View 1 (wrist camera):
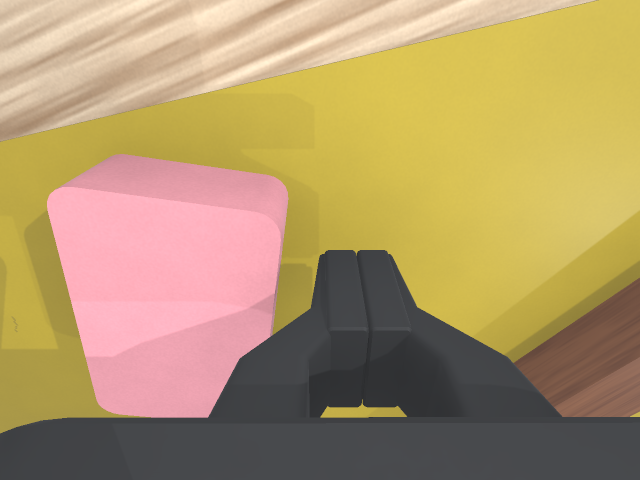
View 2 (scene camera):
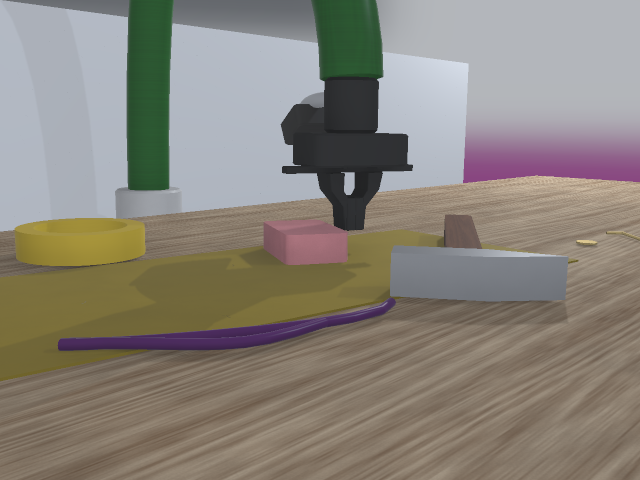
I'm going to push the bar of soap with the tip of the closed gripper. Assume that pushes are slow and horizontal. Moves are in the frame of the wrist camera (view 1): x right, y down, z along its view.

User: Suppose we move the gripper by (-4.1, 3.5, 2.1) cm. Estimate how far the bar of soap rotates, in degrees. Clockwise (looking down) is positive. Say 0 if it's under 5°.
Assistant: 20
